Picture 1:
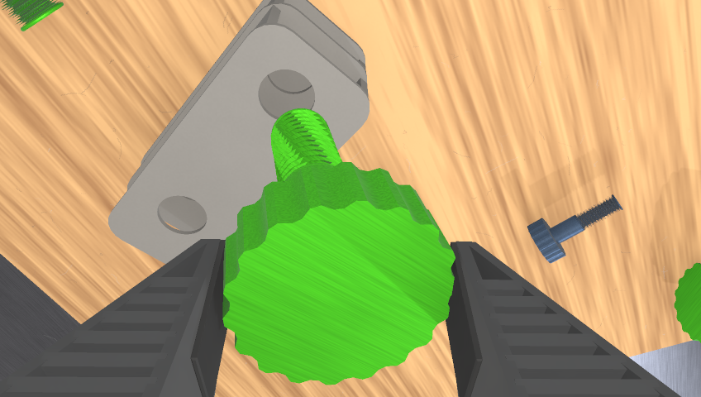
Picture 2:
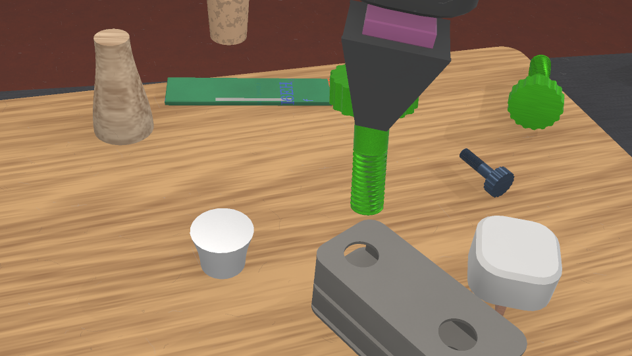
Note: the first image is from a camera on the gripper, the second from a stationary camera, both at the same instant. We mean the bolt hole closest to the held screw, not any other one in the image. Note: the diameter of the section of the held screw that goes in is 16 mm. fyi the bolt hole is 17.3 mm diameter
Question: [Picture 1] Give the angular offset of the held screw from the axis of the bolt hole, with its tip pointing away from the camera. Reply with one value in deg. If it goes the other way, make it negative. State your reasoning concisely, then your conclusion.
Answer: Tip at (300, 135)
50 mm back along its center line: (329, 245)
If it were straight, that would be at (282, 264)
The difference has a component of 22.1 px nearer to the camera
At about 4.03 px/mm, that's 22.1 / 4.03 = 5.5 mm
Its rear end leans asin(5.5 / 50) = 6° that way, so its tip points further from the camera
Answer: 6
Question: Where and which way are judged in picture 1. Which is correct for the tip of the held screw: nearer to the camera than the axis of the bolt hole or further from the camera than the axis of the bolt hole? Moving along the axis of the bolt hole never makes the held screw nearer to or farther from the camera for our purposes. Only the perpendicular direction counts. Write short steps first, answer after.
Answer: Picture 1: tip at (300, 135), bolt hole at (286, 96)
Picture 2: tip at (366, 207), bolt hole at (361, 254)
Let g be the gap along the axis, d the offset away from picture 1's camera, and s the offset to the right in picture 1
s ≈ 5.6 mm
In picture 1 it looks 9.1 mm out along the axis: 0.43 g + 0.9 d - 0.04 s = 9.1
In picture 2 it looks 22.2 mm out along the axis: 0.69 g - 0.12 d + 0.71 s = 22.2
Solving: g = 26.0 mm, d = -2.1 mm
Answer: Nearer
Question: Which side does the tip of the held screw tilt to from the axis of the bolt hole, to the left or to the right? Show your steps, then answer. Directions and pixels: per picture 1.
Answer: Tip at (300, 135)
50 mm back along its center line: (329, 245)
If it were straight, that would be at (282, 264)
The difference has a component of 42.1 px to the right
At about 5.35 px/mm, that's 42.1 / 5.35 = 7.9 mm
Its rear end leans asin(7.9 / 50) = 9° that way, so its tip points to the left
Answer: Left
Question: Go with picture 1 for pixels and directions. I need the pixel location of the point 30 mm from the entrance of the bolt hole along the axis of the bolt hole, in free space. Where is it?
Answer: (276, 145)
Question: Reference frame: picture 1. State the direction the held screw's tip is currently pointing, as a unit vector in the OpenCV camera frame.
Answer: [-0.19, -0.51, 0.84]
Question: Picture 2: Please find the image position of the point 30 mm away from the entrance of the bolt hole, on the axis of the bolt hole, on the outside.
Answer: (368, 209)
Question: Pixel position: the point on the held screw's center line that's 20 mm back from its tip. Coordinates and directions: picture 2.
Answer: (369, 169)
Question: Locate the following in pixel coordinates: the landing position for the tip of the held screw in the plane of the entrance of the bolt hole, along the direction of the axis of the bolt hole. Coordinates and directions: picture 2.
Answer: (360, 245)
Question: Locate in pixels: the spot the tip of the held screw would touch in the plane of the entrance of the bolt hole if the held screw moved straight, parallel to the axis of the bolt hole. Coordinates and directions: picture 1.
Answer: (305, 93)
